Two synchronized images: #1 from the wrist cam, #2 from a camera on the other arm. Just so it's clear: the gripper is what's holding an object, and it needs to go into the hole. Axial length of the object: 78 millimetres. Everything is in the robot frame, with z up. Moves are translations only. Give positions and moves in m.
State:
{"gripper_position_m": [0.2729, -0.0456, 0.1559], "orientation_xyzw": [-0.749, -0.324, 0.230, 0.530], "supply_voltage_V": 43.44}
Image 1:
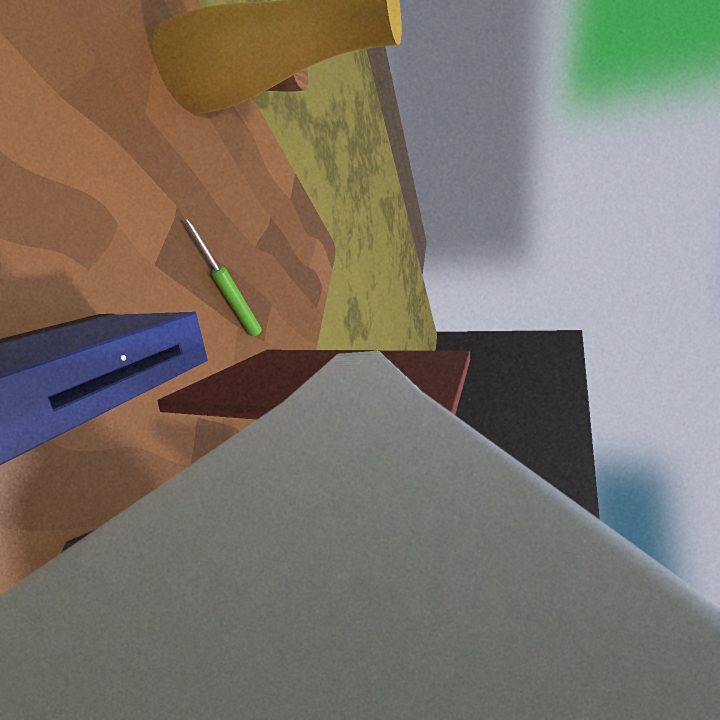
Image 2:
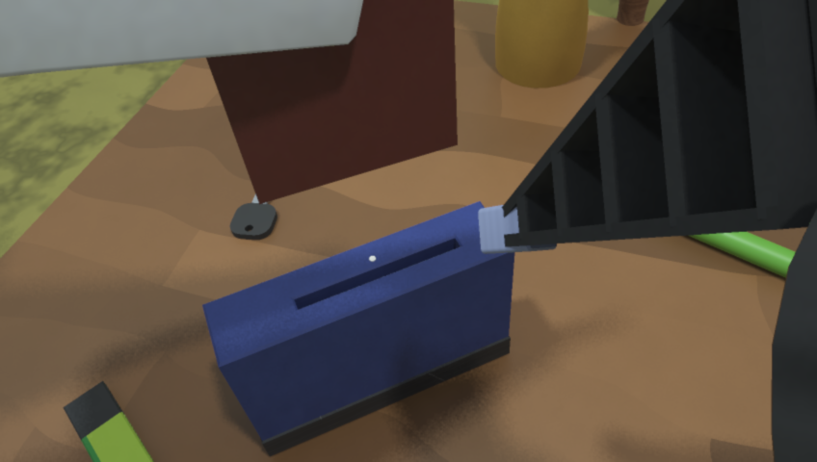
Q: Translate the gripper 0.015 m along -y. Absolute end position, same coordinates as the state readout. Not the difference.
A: [0.2729, -0.0606, 0.1559]
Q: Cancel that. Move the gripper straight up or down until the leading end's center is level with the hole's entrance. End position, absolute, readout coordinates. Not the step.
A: [0.2729, -0.0456, 0.1122]
